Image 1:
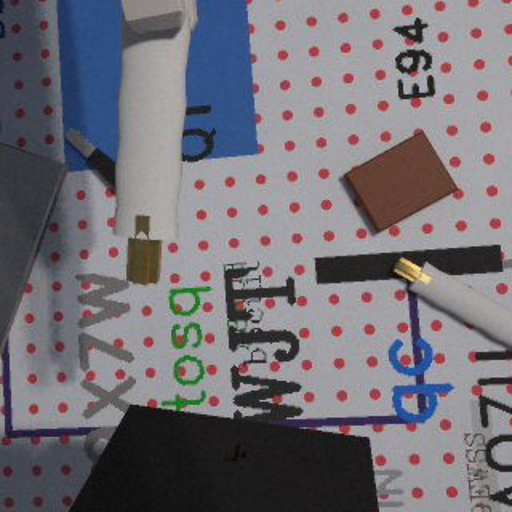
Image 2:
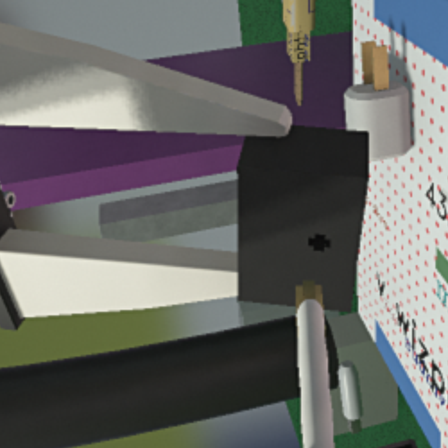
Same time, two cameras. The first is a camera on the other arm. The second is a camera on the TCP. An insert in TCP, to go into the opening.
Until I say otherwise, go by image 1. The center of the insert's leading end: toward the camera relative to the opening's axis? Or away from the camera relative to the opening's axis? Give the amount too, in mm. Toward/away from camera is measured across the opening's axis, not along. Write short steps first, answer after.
Image 1: leading end at (143, 280), opening at (230, 450)
Image 2: leading end at (308, 289), opening at (319, 242)
Let g be the gap along the axis, d the offset away from image 1's camera, and s the offset to the right in image 1
s ≈ -12.7 mm
In image 1 it looks 20.4 mm out along the axis: 0.81 g + 0.58 d + 0.05 s = 20.4
In image 2 it looks -1.1 mm across the axis (right is positive): 0.98 d + 0.2 s = -1.1
Solving: g = 24.9 mm, d = 1.5 mm
So: 1.5 mm away

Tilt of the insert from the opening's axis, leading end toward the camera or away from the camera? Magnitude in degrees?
7 degrees toward

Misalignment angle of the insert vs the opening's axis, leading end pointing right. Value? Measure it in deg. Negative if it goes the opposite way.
-2
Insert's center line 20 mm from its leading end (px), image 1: (150, 126)
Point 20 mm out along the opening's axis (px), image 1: (237, 321)
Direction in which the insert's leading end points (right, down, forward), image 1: [-0.06, 0.98, 0.19]
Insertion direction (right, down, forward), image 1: [-0.03, 0.95, 0.30]
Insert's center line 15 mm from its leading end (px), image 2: (313, 367)
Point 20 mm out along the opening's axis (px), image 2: (312, 318)
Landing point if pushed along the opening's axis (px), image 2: (317, 193)
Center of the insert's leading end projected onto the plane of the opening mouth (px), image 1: (142, 442)

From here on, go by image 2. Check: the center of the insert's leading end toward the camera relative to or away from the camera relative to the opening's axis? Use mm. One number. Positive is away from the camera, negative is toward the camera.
-12.7

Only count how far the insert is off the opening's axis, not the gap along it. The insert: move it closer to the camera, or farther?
Farther
